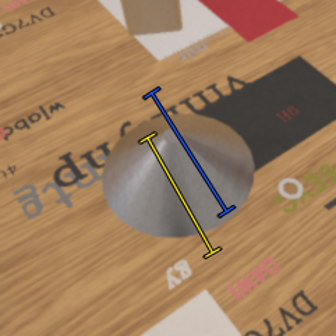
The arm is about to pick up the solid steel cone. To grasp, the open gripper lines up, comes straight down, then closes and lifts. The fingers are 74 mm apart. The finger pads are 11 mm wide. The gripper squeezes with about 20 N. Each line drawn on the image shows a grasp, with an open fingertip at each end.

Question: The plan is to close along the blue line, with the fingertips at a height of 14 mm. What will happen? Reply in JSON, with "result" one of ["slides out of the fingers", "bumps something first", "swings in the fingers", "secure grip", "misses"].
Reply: {"result": "slides out of the fingers"}
